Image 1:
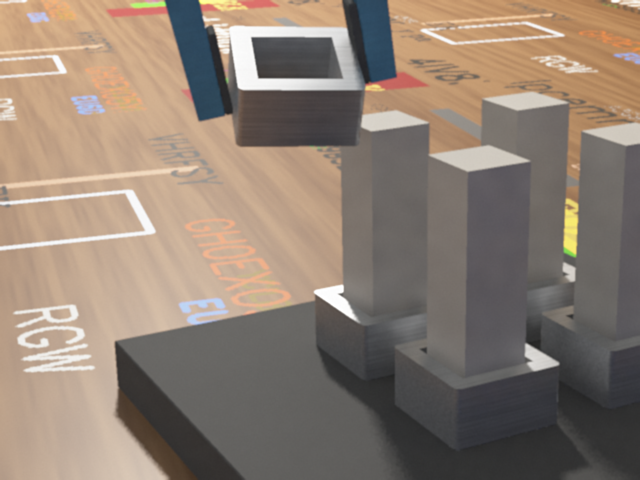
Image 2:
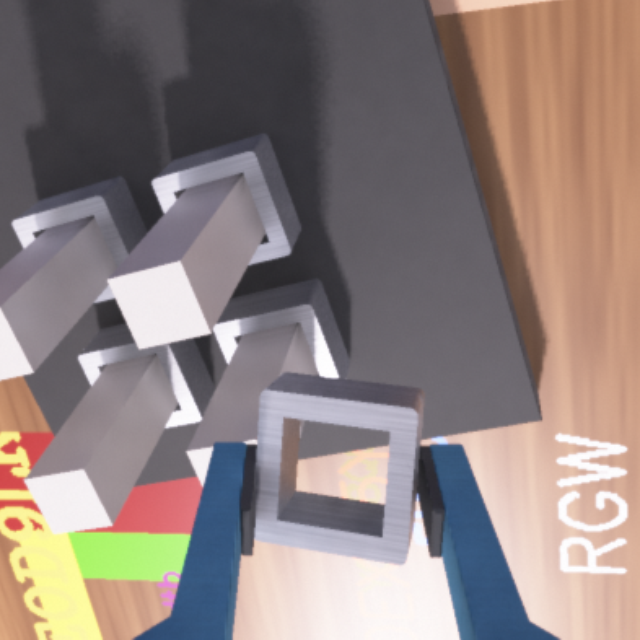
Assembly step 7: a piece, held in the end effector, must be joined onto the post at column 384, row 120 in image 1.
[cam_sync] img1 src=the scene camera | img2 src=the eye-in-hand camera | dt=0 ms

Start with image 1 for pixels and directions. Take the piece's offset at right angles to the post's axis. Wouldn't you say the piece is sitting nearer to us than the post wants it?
Yes
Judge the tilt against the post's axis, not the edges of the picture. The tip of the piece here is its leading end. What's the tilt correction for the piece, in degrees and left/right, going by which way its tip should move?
6° right
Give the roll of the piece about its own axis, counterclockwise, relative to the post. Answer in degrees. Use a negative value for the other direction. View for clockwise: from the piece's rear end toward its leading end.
-19
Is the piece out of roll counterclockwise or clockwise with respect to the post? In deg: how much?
19 deg clockwise
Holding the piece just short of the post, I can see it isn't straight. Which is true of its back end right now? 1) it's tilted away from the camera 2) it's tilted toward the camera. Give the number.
2
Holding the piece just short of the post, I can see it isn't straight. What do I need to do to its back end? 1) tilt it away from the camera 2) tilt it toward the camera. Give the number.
1
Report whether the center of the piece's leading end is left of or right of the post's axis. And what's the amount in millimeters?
22.7 mm left
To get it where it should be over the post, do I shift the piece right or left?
right
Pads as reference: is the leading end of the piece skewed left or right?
Left
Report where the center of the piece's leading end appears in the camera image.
(291, 113)
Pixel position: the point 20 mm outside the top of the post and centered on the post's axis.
(383, 41)
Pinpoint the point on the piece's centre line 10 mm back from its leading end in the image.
(294, 77)
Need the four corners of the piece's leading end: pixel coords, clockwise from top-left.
(226, 82), (342, 82), (360, 147), (235, 147)
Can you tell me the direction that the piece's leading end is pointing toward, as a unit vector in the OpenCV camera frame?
[-0.08, 0.79, 0.61]
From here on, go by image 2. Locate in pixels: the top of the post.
(234, 476)
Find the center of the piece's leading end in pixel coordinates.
(346, 450)
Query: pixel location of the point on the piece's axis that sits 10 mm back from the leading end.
(337, 466)
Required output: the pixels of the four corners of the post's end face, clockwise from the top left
(186, 451), (255, 439), (281, 500), (213, 510)
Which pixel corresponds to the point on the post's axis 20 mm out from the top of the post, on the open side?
(209, 542)
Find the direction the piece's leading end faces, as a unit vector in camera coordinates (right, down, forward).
[0.25, -0.07, 0.97]
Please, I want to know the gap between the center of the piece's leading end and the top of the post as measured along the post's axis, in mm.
6.6
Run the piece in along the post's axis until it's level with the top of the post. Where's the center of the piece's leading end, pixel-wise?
(350, 430)
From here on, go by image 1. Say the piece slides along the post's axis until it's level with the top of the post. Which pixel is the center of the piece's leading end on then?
(292, 140)
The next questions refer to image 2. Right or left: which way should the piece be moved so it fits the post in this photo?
left
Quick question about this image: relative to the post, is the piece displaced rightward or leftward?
It's displaced rightward.
